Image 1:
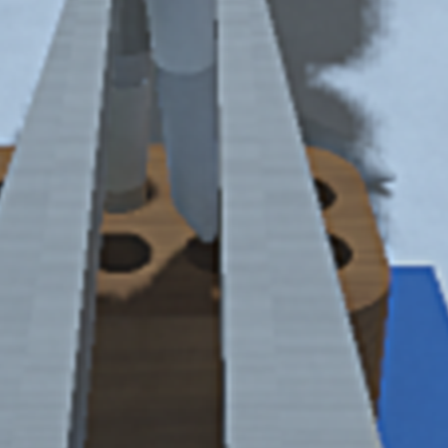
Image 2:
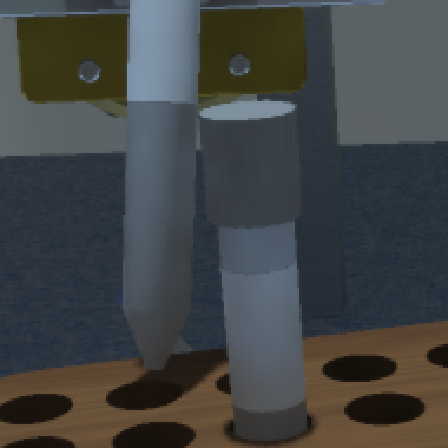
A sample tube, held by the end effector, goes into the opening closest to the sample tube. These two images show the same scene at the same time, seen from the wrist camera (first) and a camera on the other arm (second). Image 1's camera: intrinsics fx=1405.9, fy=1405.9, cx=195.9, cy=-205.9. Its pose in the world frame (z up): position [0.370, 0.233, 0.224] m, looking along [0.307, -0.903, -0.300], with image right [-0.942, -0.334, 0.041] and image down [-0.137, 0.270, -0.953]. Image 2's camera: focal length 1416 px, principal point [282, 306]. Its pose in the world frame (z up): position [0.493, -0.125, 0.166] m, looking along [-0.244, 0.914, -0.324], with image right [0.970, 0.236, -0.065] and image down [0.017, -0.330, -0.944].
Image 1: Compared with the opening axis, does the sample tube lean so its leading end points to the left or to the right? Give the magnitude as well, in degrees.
right, 7°
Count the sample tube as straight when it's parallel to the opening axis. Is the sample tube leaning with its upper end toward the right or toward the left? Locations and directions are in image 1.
Its upper end is leaning toward the left.
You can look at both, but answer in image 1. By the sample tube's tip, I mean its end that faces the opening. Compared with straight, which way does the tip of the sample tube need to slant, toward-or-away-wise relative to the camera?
Toward the camera
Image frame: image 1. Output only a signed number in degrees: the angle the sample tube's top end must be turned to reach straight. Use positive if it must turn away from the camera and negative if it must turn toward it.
13
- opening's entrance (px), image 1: [218, 251]
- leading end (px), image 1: [207, 236]
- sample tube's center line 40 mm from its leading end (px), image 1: [185, 37]
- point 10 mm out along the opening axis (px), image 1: [221, 196]
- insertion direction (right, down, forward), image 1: [-0.04, 0.95, 0.30]
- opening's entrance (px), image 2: [144, 394]
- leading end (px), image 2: [154, 368]
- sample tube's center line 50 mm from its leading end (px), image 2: [164, 14]
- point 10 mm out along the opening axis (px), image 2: [137, 329]
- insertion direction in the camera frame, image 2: [0.07, 0.94, 0.32]
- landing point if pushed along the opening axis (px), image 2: [157, 391]
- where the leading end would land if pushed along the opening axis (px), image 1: [206, 254]
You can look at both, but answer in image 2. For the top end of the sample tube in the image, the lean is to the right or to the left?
right
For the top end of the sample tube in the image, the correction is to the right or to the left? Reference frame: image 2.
left
